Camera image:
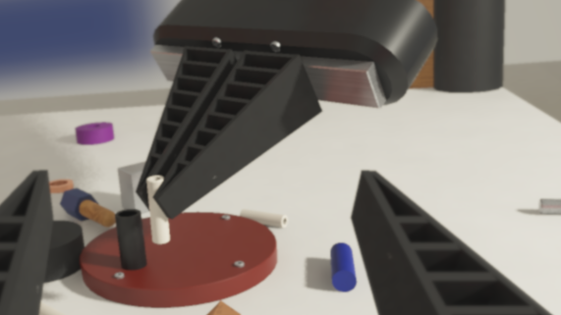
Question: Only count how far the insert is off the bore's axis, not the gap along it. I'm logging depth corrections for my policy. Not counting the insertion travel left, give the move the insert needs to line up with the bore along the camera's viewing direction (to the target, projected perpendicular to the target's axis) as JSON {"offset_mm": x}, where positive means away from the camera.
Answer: {"offset_mm": 41}

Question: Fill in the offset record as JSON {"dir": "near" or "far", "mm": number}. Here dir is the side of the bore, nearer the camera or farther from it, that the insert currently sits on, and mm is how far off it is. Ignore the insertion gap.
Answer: {"dir": "near", "mm": 41}

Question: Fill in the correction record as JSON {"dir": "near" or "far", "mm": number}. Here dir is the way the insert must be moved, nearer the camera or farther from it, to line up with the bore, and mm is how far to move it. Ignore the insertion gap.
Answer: {"dir": "far", "mm": 41}

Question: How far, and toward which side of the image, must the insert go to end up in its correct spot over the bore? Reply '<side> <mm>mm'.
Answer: left 14mm
